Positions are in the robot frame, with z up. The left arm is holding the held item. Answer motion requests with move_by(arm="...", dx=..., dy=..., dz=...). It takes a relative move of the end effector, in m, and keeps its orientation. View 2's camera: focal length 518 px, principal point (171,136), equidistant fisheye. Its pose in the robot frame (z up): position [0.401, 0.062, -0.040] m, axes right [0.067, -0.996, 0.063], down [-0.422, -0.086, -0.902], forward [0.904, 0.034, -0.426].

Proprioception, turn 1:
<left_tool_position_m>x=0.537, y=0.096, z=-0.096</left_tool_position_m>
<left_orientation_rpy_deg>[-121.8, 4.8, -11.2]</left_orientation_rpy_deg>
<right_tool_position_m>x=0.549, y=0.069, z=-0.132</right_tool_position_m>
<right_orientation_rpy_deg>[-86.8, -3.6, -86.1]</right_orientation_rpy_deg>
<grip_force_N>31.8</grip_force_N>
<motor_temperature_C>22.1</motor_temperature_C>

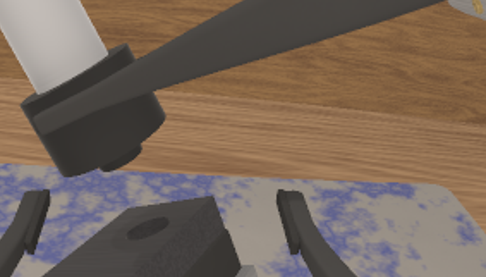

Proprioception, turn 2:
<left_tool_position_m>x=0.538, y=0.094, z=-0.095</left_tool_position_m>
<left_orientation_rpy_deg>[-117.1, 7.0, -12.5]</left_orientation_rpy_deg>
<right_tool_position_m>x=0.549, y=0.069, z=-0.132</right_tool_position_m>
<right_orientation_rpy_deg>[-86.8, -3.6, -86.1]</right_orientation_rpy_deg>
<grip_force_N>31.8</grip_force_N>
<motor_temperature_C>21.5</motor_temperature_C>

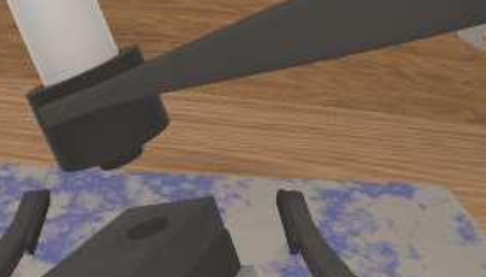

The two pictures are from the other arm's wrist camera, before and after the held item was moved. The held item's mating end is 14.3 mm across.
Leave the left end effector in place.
move_by(arm="left", dx=0.000, dy=0.000, dz=0.000)

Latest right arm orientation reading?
[-86.8, -3.6, -86.1]
